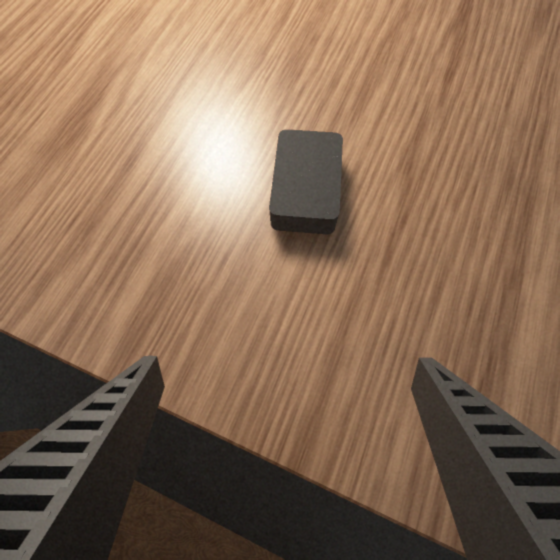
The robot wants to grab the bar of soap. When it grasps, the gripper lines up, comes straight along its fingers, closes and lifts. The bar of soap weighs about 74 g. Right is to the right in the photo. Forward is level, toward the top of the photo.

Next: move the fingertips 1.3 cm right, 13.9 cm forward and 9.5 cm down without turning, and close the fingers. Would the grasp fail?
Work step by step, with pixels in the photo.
Open fingertips: (242, 197) and (362, 196)
Their height above the table: 1.3 cm
Way in: clear.
The fingers overlap it by 2.5 cm from their tips.
Width at the pads: 5.2 cm
Once gripped, the pads press on it head-on.
Weight: about 74 g
Center of mass: (306, 181)
The pads can hold that.
Answer: No.

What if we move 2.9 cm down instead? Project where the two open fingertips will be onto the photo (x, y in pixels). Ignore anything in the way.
(184, 377) and (390, 379)

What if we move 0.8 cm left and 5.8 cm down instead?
(184, 381) and (359, 383)

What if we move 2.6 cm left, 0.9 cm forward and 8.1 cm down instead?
(166, 369) and (319, 370)

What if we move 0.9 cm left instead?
(135, 371) and (388, 373)

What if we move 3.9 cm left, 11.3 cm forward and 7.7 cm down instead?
(163, 214) and (295, 214)

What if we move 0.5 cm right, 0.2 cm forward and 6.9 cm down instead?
(212, 379) and (378, 380)

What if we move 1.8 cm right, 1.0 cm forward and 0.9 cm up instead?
(208, 338) and (473, 339)

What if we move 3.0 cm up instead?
(124, 362) and (453, 364)
